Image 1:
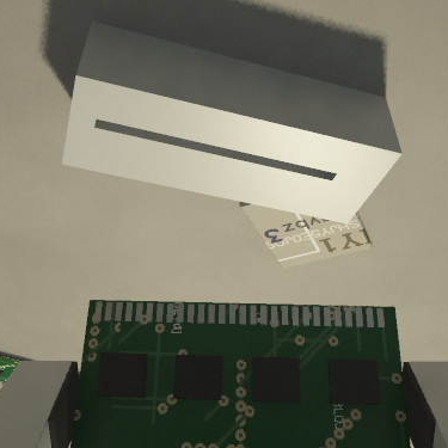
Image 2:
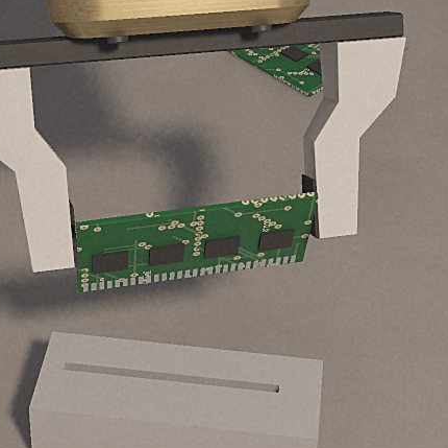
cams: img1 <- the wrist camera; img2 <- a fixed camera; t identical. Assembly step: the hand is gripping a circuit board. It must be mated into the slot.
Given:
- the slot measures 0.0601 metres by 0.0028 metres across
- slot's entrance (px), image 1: (220, 151)
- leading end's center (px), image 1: (240, 303)
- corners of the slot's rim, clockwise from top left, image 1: (96, 119), (337, 173), (332, 180), (94, 127)
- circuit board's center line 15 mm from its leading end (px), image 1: (239, 386)
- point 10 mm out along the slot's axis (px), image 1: (219, 182)
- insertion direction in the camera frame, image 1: [0.02, -0.73, 0.69]
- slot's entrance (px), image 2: (171, 377)
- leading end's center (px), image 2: (191, 274)
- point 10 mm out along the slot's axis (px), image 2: (171, 351)
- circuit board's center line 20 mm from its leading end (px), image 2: (196, 232)
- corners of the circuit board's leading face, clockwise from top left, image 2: (80, 287), (297, 257), (299, 262), (81, 292)
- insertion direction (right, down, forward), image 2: [-0.07, 0.80, 0.60]
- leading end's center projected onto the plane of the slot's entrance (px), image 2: (187, 380)
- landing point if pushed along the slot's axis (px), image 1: (237, 157)
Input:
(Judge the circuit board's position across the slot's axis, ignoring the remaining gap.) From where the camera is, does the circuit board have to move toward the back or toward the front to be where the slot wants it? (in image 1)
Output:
front
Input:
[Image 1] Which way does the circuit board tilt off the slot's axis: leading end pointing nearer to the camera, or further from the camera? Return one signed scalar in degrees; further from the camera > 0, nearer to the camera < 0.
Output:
-16.5
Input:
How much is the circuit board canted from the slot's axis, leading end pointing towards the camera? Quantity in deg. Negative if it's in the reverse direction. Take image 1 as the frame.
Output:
16.5
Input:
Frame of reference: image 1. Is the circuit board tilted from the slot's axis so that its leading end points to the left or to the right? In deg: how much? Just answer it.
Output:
1.2° right
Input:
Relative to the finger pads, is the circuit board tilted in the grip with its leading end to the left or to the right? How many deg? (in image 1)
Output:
1.5° right
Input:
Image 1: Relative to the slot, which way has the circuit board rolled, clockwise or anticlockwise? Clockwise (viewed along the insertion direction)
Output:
anticlockwise
